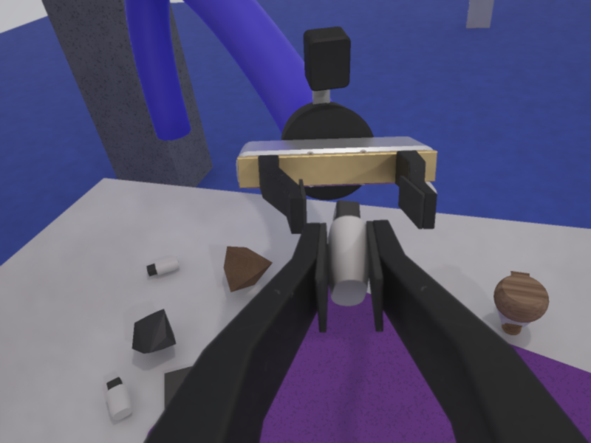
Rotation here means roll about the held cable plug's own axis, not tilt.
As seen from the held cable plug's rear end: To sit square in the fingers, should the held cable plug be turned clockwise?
No
